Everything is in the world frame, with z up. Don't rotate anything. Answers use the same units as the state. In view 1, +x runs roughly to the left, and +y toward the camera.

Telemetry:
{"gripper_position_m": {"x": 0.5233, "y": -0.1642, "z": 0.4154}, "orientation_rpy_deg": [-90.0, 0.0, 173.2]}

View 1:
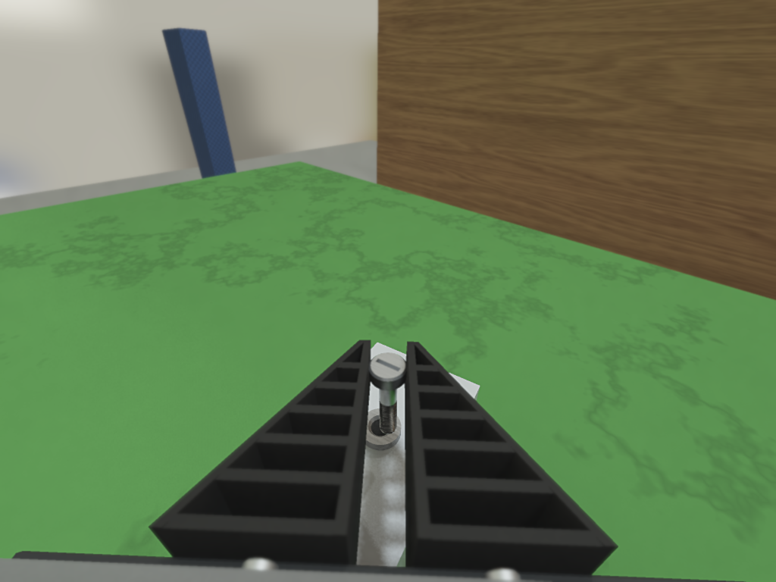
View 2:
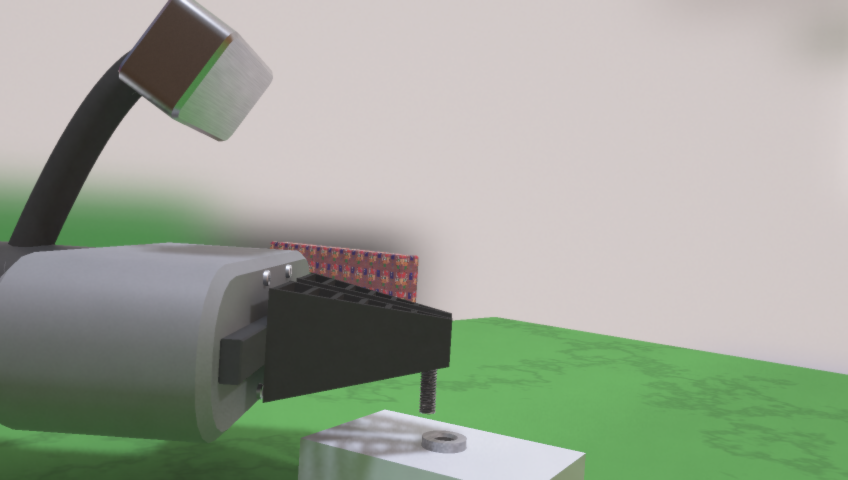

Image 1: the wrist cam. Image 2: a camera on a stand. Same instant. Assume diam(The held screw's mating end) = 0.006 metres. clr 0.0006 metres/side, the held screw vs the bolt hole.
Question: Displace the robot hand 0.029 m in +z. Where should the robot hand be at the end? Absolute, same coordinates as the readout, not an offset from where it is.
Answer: {"x": 0.5233, "y": -0.1642, "z": 0.4444}
